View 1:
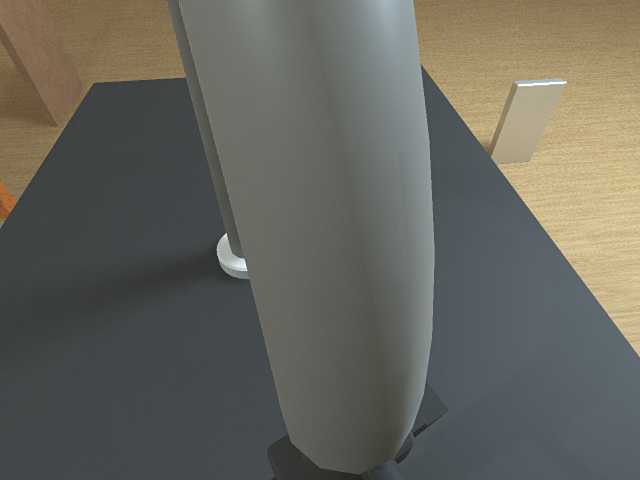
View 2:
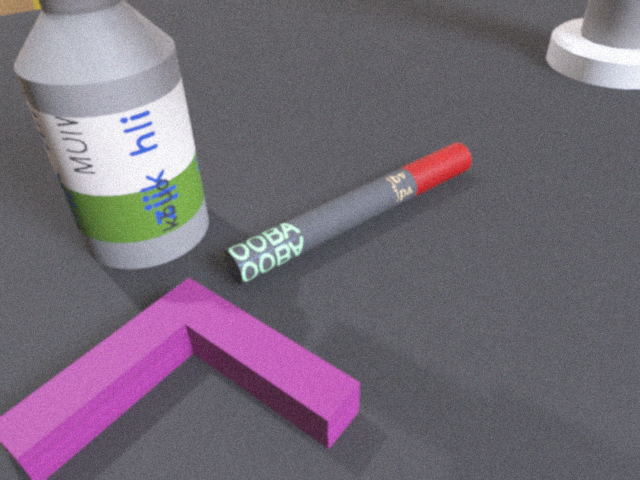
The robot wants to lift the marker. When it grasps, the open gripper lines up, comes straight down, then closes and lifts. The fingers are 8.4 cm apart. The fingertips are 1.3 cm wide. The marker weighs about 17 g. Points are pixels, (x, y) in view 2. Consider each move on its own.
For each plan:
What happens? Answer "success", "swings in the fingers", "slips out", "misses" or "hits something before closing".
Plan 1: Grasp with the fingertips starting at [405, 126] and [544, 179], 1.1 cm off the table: slips out
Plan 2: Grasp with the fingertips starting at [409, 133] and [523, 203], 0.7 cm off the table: success
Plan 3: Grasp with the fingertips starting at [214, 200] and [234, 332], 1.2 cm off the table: hits something before closing
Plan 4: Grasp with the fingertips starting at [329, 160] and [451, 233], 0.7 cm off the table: success
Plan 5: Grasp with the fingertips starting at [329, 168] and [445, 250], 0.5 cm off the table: success
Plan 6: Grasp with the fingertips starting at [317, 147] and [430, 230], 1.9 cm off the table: misses
